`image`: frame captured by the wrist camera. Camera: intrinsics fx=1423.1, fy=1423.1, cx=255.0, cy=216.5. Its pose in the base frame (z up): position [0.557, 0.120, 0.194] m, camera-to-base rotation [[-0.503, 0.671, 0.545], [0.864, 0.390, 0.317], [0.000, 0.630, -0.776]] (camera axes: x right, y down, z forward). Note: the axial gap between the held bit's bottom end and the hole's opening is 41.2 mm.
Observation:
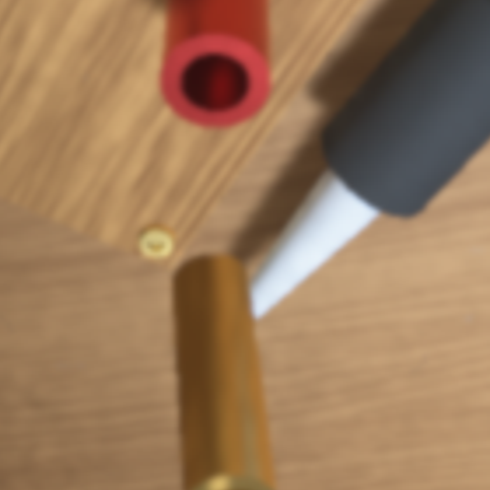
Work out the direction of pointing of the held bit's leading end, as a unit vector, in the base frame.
[0.05, -0.07, -1.00]
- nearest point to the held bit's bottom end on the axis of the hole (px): (207, 278)
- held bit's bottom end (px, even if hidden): (210, 278)
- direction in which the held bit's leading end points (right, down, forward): [-0.09, -0.62, 0.78]
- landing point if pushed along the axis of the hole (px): (217, 83)
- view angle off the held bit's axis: 41 degrees
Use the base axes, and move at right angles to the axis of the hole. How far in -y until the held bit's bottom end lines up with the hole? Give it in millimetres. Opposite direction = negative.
0.3
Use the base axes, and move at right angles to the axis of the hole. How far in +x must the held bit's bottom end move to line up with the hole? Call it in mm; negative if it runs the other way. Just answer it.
0.1
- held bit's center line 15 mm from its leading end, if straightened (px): (206, 369)
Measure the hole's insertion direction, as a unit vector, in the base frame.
[0.00, 0.00, -1.00]
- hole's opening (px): (215, 82)
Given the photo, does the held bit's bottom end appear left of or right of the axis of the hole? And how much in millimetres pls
0.3 mm right
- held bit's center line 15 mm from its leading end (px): (218, 368)
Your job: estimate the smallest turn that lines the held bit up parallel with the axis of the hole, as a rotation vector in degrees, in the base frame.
[4, 3, 0]
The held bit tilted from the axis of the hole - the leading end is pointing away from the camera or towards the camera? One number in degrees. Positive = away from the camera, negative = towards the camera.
1
